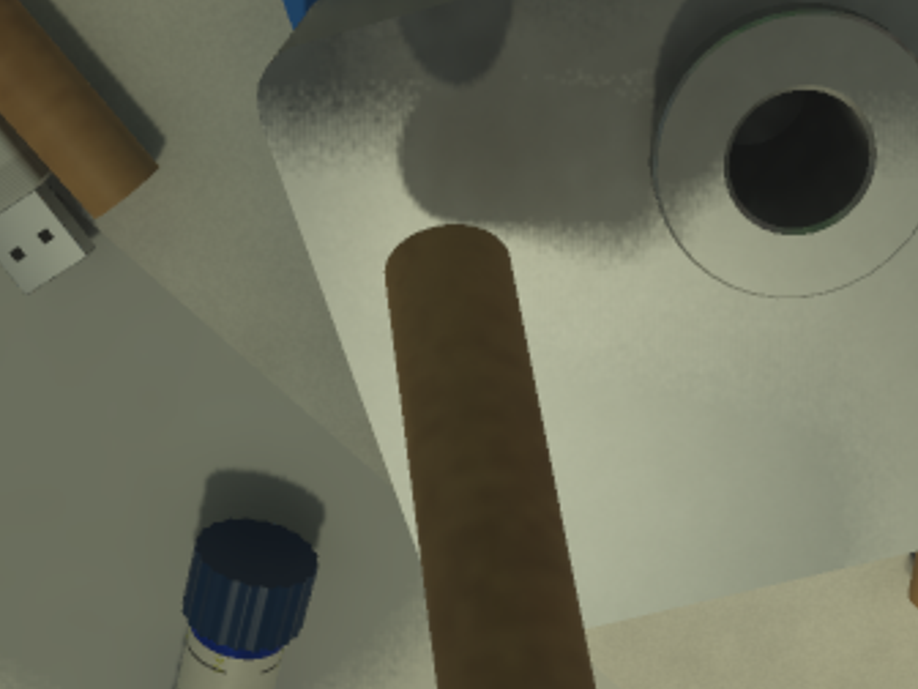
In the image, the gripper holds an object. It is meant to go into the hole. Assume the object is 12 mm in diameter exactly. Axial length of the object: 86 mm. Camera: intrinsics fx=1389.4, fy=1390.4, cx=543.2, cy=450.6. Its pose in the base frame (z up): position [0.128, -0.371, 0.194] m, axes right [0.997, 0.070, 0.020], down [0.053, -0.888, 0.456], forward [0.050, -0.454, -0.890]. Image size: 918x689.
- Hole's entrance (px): (800, 162)
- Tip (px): (448, 269)
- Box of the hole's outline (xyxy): [729, 91, 870, 229]
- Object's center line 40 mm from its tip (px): (509, 646)
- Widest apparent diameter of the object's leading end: 127 px
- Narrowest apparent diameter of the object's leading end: 86 px
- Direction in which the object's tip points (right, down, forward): [-0.16, -0.81, 0.57]
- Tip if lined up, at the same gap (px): (819, 191)
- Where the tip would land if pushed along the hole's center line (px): (452, 236)

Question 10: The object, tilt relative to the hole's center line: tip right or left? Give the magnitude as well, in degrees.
Left, 1.1°

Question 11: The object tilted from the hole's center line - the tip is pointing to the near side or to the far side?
Near side

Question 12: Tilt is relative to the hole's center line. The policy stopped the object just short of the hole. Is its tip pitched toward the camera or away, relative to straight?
Its tip is pitched toward the camera.

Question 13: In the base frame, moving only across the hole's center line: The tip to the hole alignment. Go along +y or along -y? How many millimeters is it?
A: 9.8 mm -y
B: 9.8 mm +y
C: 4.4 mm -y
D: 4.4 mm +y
B

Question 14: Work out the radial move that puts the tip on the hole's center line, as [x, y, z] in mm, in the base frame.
[33.9, 9.8, 0.0]

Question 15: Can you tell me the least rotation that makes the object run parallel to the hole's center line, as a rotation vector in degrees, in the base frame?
[-27, -10, 0]

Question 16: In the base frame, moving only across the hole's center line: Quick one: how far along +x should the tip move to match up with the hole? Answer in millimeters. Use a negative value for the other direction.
33.9
